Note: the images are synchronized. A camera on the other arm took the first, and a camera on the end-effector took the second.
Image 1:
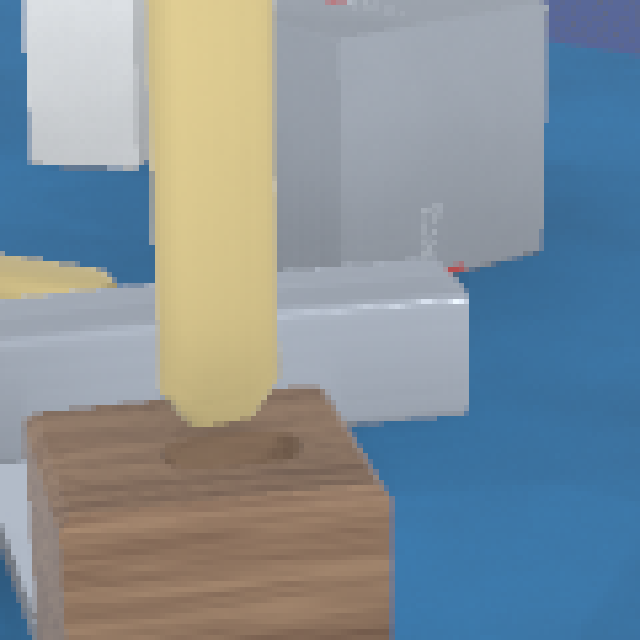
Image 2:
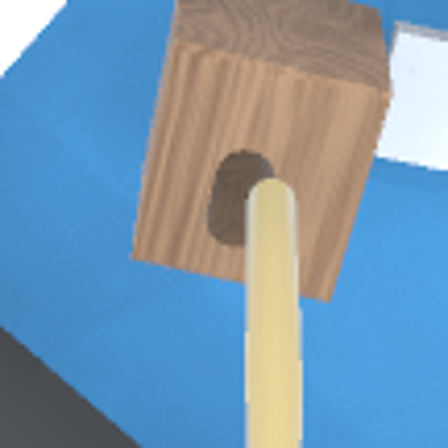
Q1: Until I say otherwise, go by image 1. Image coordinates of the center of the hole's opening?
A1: (232, 449)
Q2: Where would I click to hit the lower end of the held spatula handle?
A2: (220, 415)
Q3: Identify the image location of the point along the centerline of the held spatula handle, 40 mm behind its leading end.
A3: (211, 69)
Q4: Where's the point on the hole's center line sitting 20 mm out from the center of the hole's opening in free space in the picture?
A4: (227, 278)
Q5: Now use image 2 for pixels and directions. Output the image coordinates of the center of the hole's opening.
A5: (240, 199)
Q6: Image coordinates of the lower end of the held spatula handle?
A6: (271, 210)
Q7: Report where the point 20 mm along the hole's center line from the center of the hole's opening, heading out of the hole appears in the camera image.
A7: (238, 260)
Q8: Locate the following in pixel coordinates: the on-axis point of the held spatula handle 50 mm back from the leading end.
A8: (273, 381)
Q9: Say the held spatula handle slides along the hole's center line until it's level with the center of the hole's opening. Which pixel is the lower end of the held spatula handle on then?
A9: (271, 204)
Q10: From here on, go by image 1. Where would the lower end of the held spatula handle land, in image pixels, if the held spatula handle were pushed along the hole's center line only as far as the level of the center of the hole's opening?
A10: (220, 433)
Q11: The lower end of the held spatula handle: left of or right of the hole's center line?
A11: left
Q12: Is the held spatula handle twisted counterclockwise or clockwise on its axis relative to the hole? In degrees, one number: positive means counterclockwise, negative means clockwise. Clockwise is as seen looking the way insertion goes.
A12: 14
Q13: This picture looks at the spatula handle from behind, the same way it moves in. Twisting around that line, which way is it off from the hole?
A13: Counterclockwise.
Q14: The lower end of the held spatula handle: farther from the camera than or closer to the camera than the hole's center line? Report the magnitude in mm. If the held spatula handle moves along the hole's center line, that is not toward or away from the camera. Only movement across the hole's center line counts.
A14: farther, 4.8 mm
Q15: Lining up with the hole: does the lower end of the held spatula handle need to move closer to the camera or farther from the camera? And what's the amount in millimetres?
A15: closer, 4.8 mm
